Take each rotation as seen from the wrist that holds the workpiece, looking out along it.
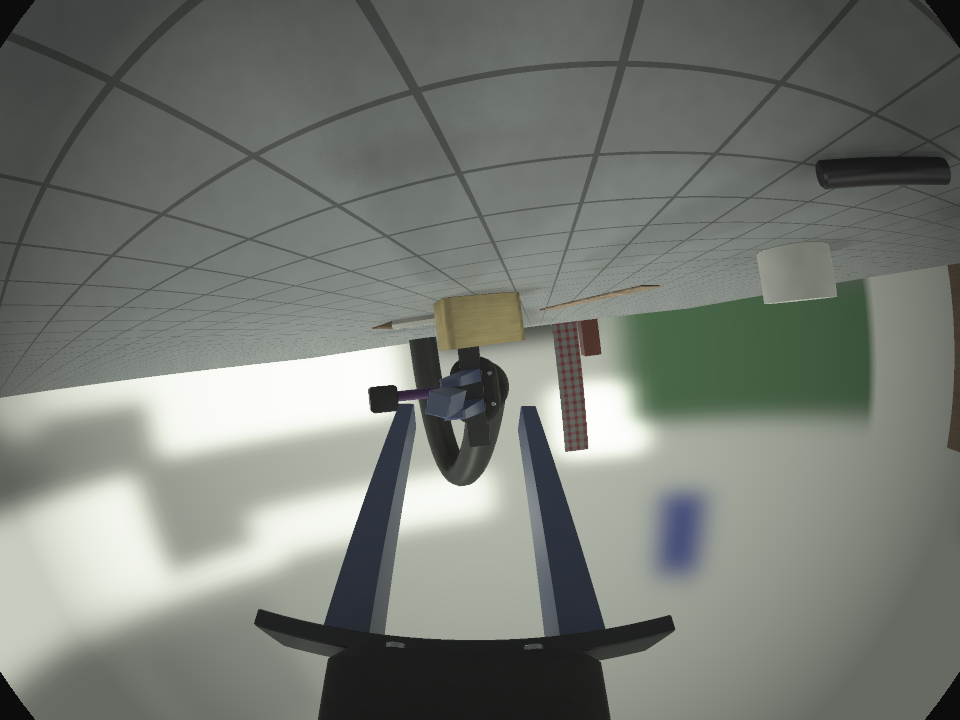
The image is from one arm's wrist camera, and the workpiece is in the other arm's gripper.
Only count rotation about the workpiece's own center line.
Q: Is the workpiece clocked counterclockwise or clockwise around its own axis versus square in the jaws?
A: Counterclockwise

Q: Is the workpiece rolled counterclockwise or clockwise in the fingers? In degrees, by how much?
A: Counterclockwise, 19.2 degrees
